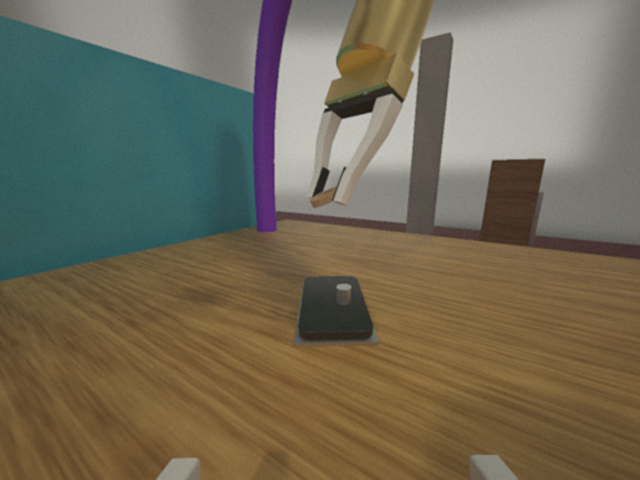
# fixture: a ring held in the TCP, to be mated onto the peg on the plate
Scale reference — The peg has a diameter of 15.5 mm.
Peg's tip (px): (343, 286)
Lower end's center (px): (327, 200)
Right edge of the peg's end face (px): (351, 286)
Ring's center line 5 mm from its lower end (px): (325, 195)
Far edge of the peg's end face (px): (343, 283)
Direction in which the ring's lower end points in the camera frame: [0.41, 0.85, 0.33]
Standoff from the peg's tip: 90.9 mm
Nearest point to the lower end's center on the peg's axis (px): (345, 199)
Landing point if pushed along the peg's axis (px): (328, 291)
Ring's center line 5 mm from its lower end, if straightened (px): (327, 194)
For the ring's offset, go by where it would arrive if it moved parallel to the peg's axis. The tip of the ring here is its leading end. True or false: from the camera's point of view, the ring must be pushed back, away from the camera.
True
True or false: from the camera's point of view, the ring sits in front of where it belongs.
True
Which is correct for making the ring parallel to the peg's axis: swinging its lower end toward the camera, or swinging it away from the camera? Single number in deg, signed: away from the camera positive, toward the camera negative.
-6
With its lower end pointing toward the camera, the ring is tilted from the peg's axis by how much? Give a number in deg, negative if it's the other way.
-6
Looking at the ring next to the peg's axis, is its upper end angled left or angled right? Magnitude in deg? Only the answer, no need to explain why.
Left, 24°
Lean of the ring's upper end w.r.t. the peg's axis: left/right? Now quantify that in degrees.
Left, 24°
